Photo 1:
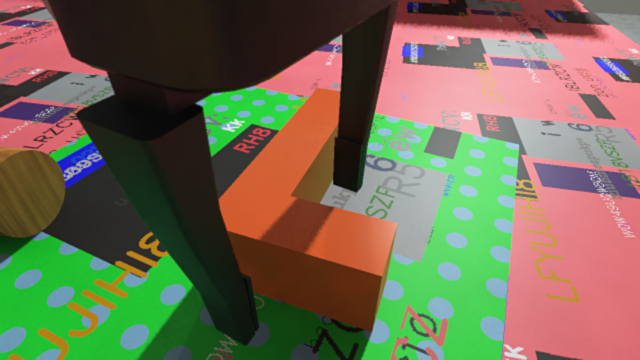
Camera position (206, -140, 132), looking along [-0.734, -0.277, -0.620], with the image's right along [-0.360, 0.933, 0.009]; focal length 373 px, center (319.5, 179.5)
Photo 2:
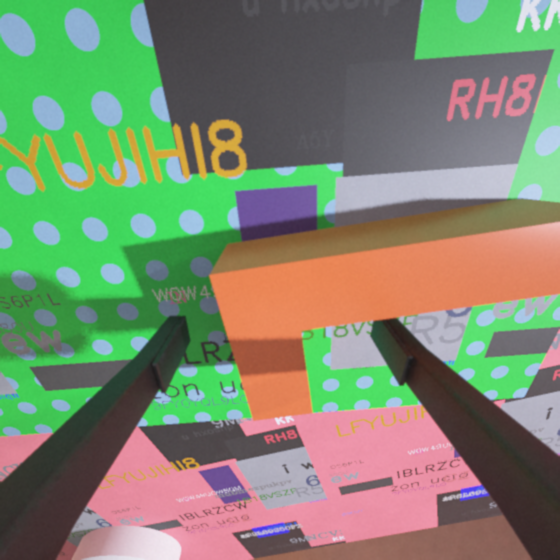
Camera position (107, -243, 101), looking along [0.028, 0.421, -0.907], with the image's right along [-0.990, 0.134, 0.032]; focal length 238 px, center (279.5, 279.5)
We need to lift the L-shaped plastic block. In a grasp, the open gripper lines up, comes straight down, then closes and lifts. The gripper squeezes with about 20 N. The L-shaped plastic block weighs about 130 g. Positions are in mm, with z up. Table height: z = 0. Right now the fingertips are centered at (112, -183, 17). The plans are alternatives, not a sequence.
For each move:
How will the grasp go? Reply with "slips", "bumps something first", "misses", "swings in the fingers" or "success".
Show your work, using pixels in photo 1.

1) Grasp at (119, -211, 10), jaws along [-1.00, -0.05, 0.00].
Open fingertips: (182, 327) and (273, 191)
Their height above the table: 10 mm
Way in: a finger hits the L-shaped plastic block at (262, 150).
Answer: bumps something first

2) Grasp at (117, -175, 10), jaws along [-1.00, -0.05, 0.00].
Open fingertips: (277, 359) and (342, 206)
Their height above the table: 10 mm
Way in: clear.
The fingers overlap it by 23 mm from their tips.
Width at the pads: 25 mm
Once gripped, the pads press on it head-on.
Weight: about 130 g
Center of mass: (304, 189), 42 mm horizontally from the middle of where it's gripped
The pads can hold that.
Answer: success

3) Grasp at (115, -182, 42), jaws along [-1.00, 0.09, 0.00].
Open fingertips: (233, 283) and (342, 149)
Their height above the table: 42 mm
Way in: clear.
Between the pads: nothing. They close 8 mm short of it.
Answer: misses

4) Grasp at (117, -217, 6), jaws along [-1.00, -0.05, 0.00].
Open fingertips: (174, 325) and (265, 193)
Their height above the table: 6 mm
Way in: a finger hits the L-shaped plastic block at (264, 148).
Answer: bumps something first

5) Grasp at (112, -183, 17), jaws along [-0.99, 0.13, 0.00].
Open fingertips: (243, 319) and (344, 189)
Their height above the table: 17 mm
Way in: clear.
The fingers overlap it by 16 mm from their tips.
Width at the pads: 27 mm
Once gripped, the pads press on it head-on.
Weight: about 130 g
Center of mass: (304, 189), 39 mm horizontally from the middle of where it's gripped
The pads can hold that.
Answer: success

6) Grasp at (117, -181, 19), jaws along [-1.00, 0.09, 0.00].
Open fingertips: (242, 334) and (341, 193)
Their height above the table: 19 mm
Way in: clear.
The fingers overlap it by 15 mm from their tips.
Width at the pads: 26 mm
Once gripped, the pads press on it about 5° from head-on.
Weight: about 130 g
Center of mass: (304, 189), 39 mm horizontally from the middle of where it's gripped
The pads can hold that.
Answer: success

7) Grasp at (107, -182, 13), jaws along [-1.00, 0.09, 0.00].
Open fingertips: (258, 316) and (346, 189)
Their height above the table: 13 mm
Way in: clear.
The fingers overlap it by 20 mm from their tips.
Width at the pads: 26 mm
Once gripped, the pads press on it about 5° from head-on.
Weight: about 130 g
Center of mass: (304, 189), 38 mm horizontally from the middle of where it's gripped
The pads can hold that.
Answer: success
